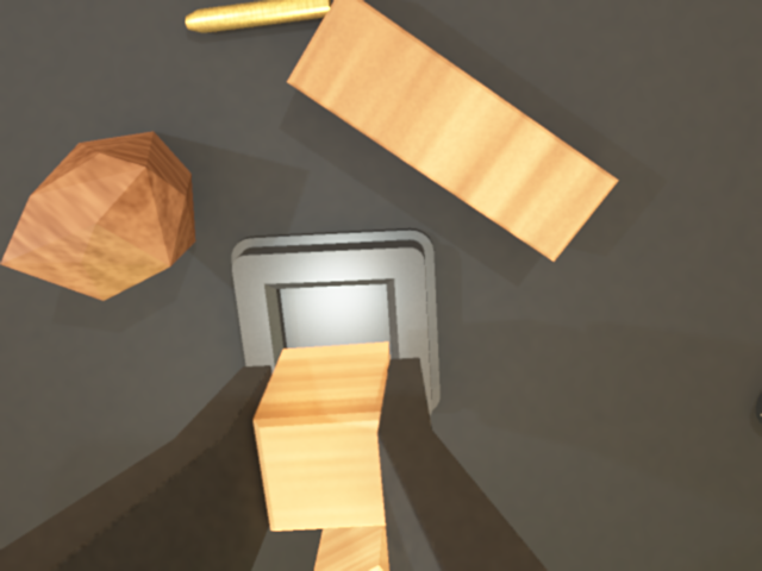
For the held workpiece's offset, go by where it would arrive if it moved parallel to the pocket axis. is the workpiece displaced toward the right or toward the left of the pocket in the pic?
toward the right
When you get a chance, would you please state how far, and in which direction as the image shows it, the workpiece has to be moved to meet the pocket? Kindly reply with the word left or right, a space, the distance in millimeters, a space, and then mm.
left 4.1 mm
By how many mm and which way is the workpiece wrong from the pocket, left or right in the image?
4.1 mm right
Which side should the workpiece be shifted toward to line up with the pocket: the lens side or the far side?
the far side
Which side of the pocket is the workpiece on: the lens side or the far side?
the lens side
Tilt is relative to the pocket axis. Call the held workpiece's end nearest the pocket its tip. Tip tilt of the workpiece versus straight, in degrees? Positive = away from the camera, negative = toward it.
+2°
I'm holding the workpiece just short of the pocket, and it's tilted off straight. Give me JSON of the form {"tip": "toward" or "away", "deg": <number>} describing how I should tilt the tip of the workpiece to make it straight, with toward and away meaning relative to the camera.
{"tip": "toward", "deg": 2}
